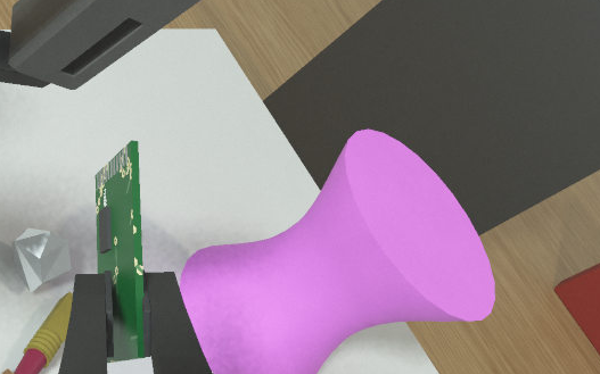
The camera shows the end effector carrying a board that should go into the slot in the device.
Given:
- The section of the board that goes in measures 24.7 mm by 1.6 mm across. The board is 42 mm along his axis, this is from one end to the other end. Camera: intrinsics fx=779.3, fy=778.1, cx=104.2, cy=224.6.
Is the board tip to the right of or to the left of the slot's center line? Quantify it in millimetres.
Right, 4.0 mm
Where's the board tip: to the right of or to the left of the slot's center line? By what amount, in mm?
Right, 4.0 mm
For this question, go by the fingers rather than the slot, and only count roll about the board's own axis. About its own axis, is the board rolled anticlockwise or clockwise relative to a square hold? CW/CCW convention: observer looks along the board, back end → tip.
Clockwise
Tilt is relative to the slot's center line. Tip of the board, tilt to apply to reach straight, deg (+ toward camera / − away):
-6.3°
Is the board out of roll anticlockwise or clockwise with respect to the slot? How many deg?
Anticlockwise, 17.5 degrees
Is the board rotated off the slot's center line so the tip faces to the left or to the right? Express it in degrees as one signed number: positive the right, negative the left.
-3.1
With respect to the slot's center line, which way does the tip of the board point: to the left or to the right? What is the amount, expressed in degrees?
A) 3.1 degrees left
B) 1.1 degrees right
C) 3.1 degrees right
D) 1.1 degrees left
A
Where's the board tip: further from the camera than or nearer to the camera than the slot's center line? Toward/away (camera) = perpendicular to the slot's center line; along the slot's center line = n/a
Further
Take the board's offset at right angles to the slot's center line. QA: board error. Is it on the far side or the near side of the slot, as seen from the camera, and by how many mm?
Far side, 3.3 mm
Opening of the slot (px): (99, 49)
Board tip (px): (115, 158)
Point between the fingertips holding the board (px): (124, 290)
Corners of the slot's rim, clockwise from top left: (60, 72), (129, 19), (143, 24), (73, 76)
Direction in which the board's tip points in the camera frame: [-0.03, -0.98, 0.21]
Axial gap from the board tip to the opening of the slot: 24.0 mm
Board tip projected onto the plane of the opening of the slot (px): (117, 58)
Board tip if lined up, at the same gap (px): (96, 151)
